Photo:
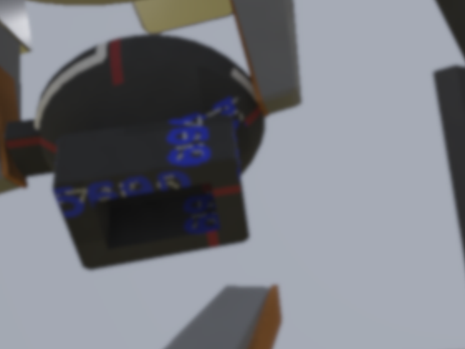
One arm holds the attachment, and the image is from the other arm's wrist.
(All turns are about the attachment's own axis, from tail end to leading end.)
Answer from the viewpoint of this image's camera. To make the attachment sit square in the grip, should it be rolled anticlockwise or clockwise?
Anticlockwise
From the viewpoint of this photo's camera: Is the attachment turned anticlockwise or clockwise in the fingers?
Clockwise
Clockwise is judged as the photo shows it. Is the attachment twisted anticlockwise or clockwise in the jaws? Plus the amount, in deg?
Clockwise, 11°
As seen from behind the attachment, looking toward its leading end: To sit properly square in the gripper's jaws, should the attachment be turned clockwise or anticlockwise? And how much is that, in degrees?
Clockwise, 11°
